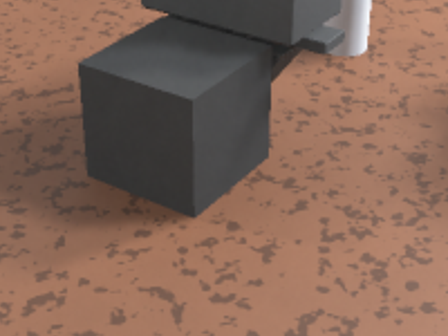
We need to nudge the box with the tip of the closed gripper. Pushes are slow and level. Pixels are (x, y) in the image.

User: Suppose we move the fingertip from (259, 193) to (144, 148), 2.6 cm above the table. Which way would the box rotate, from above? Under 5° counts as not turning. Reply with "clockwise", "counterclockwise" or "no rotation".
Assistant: clockwise
